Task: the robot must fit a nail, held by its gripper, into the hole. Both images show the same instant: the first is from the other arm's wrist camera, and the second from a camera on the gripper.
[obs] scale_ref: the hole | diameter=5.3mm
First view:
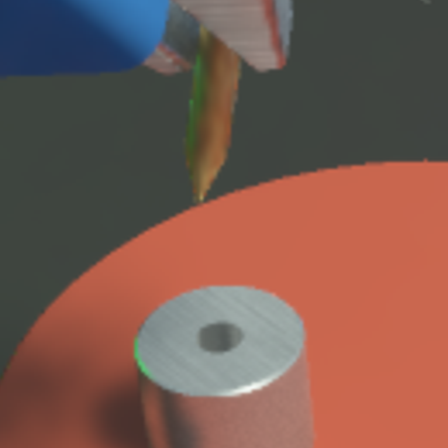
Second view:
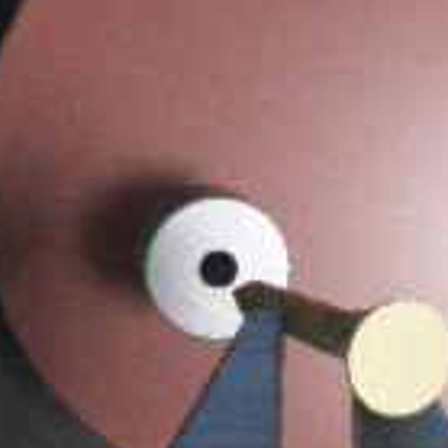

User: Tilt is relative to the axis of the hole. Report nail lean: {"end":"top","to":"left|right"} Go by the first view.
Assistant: {"end":"top","to":"right"}

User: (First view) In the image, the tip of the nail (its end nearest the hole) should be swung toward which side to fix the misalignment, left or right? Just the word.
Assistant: right
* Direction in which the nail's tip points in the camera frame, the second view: [-0.40, -0.13, 0.91]
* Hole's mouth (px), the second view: [218, 269]
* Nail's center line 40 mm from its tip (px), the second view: [386, 351]
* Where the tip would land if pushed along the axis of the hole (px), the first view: [215, 334]
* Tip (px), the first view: [198, 200]
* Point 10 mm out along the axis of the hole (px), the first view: [210, 268]
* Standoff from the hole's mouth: 19.0 mm
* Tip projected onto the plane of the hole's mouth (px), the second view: [214, 266]

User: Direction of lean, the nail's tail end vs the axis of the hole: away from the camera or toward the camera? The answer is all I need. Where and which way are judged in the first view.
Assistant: Toward
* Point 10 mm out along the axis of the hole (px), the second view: [228, 281]
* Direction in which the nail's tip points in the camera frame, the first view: [-0.15, 0.69, 0.71]
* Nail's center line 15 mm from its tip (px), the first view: [214, 91]

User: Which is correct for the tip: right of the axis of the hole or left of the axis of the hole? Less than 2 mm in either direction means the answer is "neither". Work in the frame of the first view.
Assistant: neither

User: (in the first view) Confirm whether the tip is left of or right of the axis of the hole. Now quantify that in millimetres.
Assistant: Left, 0.4 mm
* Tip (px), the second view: [234, 291]
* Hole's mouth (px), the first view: [219, 337]

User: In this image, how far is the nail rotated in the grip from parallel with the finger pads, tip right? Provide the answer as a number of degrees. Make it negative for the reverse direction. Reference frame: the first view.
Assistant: -24
